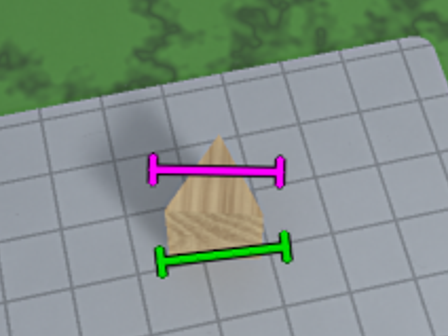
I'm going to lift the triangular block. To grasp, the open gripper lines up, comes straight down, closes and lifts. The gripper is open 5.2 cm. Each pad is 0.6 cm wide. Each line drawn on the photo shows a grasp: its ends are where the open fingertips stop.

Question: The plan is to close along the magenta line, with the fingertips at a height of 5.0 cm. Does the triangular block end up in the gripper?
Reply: No.
